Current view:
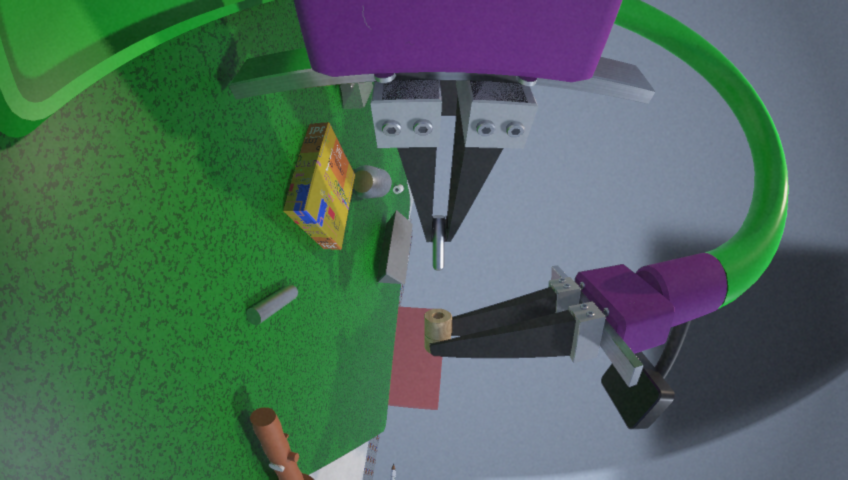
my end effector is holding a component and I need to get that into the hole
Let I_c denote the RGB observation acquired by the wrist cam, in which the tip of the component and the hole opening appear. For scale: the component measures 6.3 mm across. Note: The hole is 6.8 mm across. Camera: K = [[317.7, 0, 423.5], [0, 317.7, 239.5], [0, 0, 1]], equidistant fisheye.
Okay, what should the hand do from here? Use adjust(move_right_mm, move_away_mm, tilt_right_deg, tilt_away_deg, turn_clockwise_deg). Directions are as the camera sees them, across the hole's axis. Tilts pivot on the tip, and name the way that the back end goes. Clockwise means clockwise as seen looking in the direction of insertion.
adjust(0.0, -0.2, 0, 0, 0)
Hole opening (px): [438, 315]
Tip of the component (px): [438, 270]
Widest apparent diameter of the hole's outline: 12 px
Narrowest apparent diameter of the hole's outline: 6 px
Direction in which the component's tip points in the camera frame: [0.01, 0.94, 0.35]
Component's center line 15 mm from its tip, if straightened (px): [438, 244]
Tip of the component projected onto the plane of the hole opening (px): [438, 315]
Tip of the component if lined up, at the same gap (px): [438, 270]
